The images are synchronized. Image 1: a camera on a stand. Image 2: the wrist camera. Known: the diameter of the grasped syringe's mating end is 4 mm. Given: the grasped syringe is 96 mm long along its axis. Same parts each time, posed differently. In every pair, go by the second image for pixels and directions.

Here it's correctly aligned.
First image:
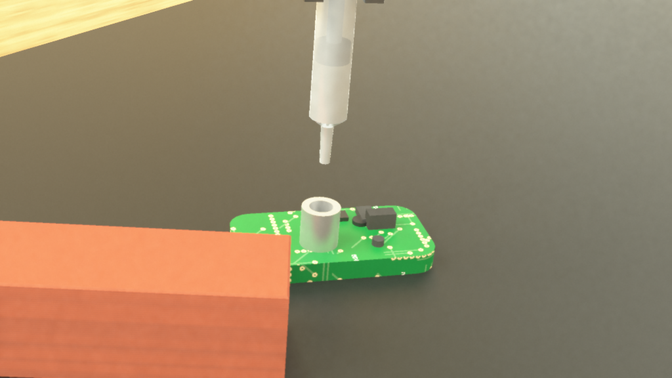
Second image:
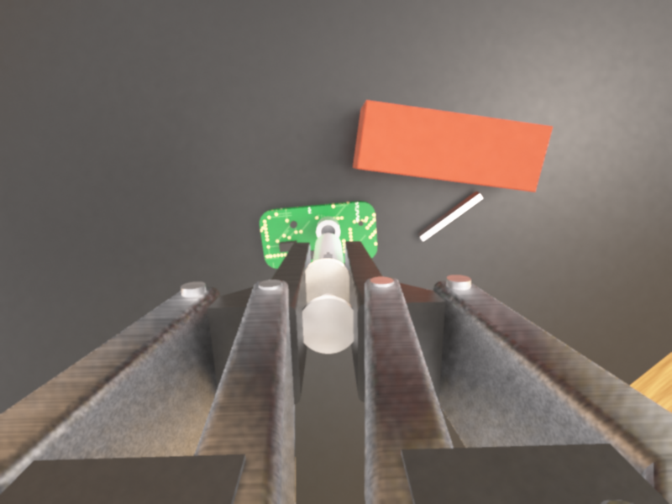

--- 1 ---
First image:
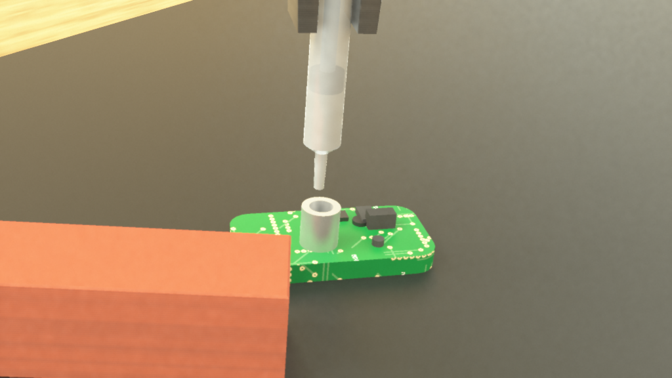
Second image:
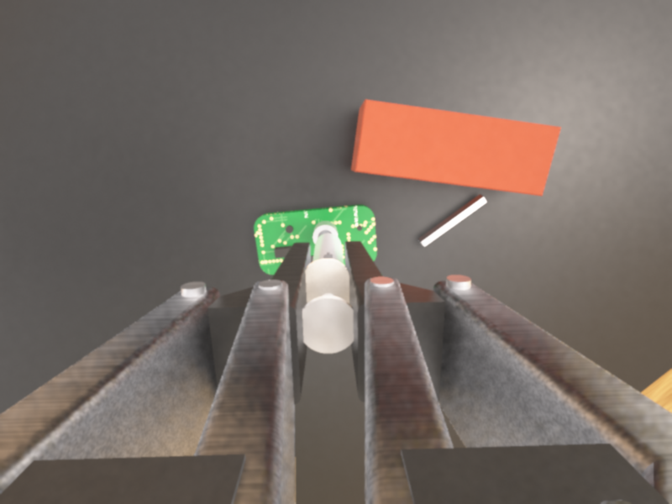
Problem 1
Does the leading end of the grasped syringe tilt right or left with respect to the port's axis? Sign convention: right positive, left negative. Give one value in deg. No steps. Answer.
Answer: 0
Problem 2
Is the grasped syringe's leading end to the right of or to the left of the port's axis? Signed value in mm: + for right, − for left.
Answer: +1.5
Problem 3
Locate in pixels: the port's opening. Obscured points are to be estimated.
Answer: (325, 237)
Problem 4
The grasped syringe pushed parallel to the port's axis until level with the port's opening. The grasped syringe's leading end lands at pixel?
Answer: (328, 235)
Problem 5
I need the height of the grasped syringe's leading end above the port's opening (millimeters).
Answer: 7.5 mm

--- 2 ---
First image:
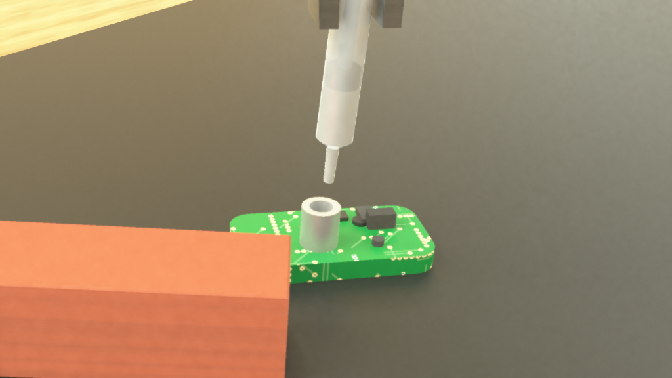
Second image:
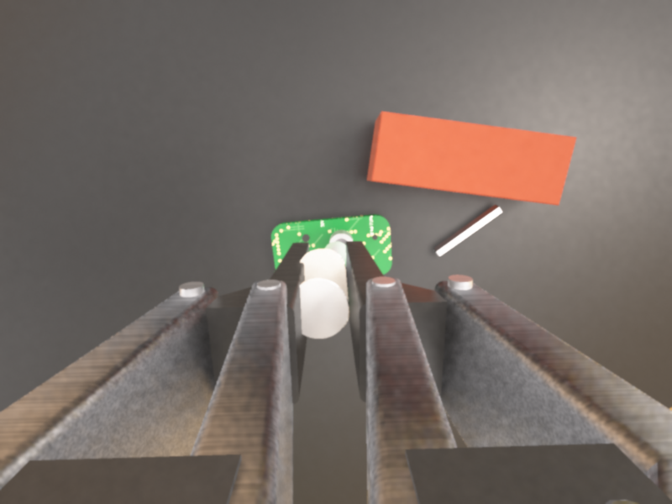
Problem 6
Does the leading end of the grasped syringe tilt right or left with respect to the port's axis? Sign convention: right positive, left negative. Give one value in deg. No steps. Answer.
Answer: +2
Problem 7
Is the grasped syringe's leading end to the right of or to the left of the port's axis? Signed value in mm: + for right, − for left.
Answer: -1.7
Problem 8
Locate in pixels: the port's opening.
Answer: (341, 245)
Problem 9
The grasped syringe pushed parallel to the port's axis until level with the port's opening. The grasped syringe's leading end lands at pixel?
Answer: (338, 245)
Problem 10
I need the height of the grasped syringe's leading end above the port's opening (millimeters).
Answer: 9.3 mm

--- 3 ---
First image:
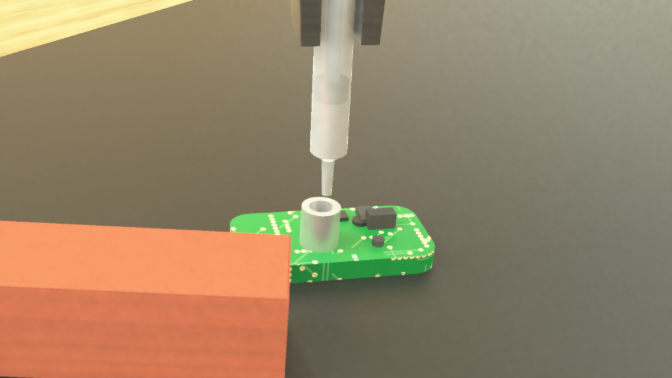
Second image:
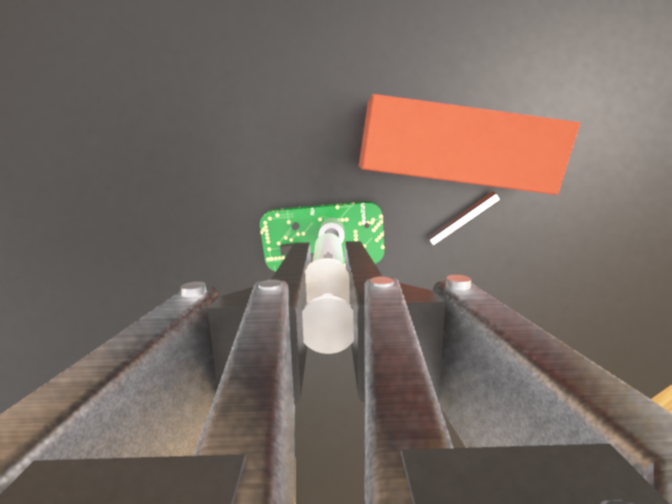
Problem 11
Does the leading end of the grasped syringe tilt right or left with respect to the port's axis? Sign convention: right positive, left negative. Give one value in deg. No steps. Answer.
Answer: -2
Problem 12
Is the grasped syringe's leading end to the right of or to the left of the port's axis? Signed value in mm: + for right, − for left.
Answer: -1.5
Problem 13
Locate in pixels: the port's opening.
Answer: (331, 235)
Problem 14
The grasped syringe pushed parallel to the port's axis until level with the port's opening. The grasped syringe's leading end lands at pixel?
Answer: (328, 236)
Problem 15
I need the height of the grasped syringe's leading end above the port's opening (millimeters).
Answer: 4.5 mm
